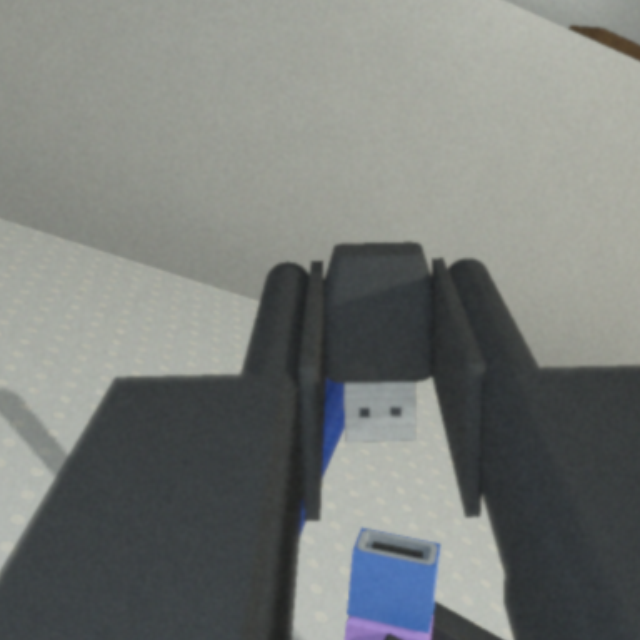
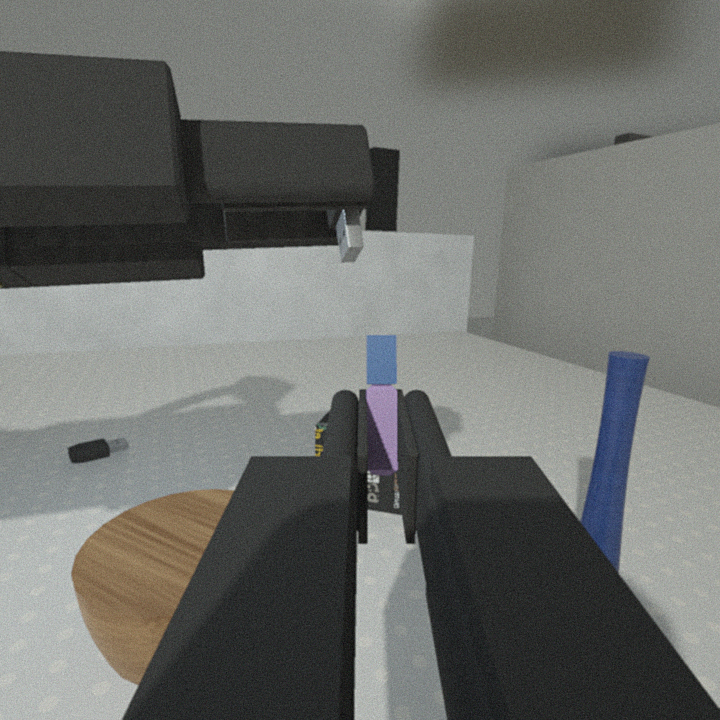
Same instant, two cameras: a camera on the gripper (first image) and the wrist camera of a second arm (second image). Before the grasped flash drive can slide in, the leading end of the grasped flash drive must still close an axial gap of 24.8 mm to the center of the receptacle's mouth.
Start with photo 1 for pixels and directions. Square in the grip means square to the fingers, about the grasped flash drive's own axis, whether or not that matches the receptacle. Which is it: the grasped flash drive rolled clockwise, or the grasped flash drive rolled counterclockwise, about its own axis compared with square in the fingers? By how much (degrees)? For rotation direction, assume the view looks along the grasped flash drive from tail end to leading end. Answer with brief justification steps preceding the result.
Across its leading end, its midline runs from (345, 435) to (414, 434)
Square in the fingers, that would run from (345, 435) to (414, 434)
So it's rolled about 0°
=> 0°
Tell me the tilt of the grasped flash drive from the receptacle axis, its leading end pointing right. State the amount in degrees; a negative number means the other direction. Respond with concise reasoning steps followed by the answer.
Leading end at (380, 435)
30 mm back along its center line: (378, 270)
If it were straight, that would be at (396, 265)
The difference has a component of 16.4 px left
At about 6.08 px/mm, that's 16.4 / 6.08 = 2.7 mm
Its tail end leans asin(2.7 / 30) = 5° that way, so its leading end points right
=> 5
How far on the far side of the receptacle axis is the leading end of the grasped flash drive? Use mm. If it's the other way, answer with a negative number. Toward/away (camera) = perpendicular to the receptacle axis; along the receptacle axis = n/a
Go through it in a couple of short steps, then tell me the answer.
Photo 1: leading end at (380, 435), receptacle at (397, 546)
Photo 2: leading end at (352, 255), receptacle at (380, 337)
Let g be the gap along the axis, d the offset away from photo 1's camera, and s the offset to the right in photo 1
s ≈ -5.0 mm
In photo 1 it looks 17.0 mm out along the axis: 0.85 g + 0.53 d + 0.01 s = 17.0
In photo 2 it looks -8.3 mm across the axis (right is positive): 0.99 d + 0.16 s = -8.3
Solving: g = 24.8 mm, d = -7.6 mm
=> -7.6
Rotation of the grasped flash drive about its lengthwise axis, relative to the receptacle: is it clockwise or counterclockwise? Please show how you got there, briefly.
Across its leading end, its midline runs from (345, 435) to (414, 434)
Matched to the receptacle, that would run from (346, 431) to (414, 438)
So it's rolled about 14° counterclockwise
=> counterclockwise
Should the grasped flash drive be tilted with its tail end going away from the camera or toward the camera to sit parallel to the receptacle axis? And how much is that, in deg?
away, 7°
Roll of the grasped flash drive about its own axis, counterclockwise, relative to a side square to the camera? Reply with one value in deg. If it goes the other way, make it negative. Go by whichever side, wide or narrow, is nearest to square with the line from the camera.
2
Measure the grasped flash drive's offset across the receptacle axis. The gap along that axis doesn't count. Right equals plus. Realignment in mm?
5.0 mm
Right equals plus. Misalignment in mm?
-5.0 mm
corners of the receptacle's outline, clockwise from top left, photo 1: (367, 533), (431, 546), (428, 561), (362, 547)
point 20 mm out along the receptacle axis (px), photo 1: (407, 445)
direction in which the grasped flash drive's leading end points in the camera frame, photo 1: [0.02, 0.97, 0.25]
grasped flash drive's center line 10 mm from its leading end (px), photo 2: (347, 223)
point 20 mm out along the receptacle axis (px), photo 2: (380, 268)
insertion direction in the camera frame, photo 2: [0.00, 1.00, -0.07]
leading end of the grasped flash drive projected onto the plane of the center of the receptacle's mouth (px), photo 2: (351, 339)
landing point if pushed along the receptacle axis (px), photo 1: (367, 567)
